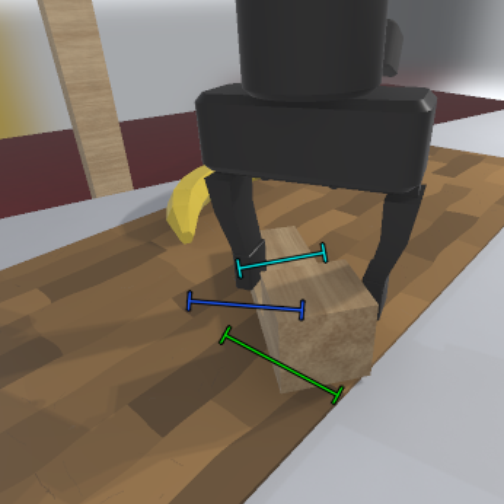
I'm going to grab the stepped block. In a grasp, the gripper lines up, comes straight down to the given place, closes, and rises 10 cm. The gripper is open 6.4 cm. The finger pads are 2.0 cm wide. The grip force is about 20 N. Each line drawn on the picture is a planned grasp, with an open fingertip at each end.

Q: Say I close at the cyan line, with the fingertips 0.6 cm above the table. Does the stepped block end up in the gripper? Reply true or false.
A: true
